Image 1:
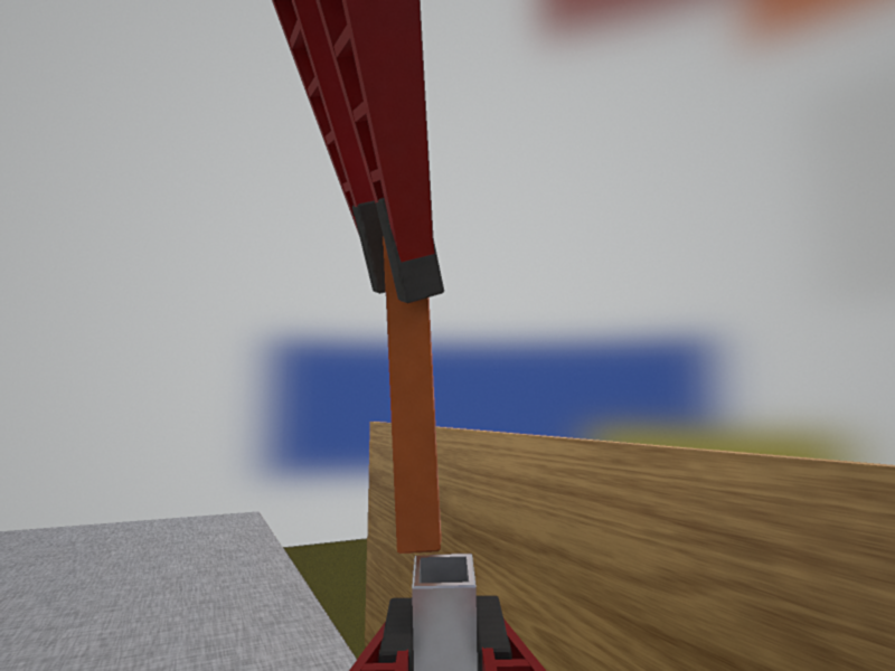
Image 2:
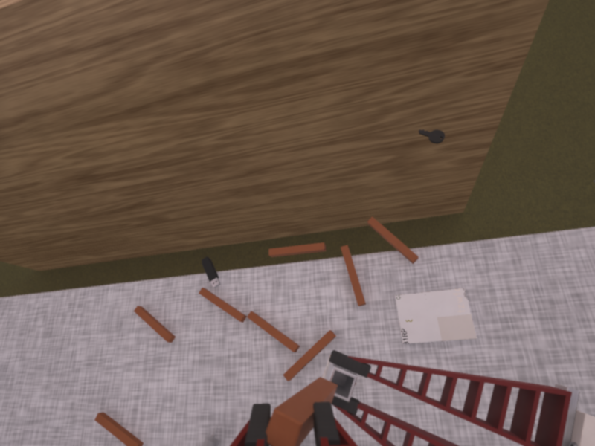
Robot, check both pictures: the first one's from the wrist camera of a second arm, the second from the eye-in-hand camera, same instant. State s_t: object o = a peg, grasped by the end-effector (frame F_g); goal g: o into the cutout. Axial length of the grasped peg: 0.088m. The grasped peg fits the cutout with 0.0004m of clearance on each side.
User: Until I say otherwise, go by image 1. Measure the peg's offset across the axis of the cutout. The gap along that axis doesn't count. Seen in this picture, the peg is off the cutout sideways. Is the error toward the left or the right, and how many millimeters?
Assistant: Toward the left, 6 mm
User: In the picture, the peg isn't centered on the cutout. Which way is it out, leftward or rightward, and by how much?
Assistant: Leftward, 6 mm
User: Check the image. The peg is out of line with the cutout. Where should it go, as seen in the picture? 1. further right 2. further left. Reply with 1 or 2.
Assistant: 1
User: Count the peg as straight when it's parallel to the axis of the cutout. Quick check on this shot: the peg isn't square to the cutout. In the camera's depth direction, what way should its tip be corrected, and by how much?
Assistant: Away from the camera, 10°
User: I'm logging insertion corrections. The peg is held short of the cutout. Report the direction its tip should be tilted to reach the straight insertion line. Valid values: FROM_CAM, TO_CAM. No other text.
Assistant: FROM_CAM
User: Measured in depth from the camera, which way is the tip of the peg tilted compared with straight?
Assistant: Toward the camera
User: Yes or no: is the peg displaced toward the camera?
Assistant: No
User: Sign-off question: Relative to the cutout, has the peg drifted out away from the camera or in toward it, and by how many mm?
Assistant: Out away from the camera, 7 mm
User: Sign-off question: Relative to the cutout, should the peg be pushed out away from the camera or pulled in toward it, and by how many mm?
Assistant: In toward the camera, 7 mm
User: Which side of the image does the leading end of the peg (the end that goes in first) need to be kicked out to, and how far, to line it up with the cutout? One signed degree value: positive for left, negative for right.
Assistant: 2°
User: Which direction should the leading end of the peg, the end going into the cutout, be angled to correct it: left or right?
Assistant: left
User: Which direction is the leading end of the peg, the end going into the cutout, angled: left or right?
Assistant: right
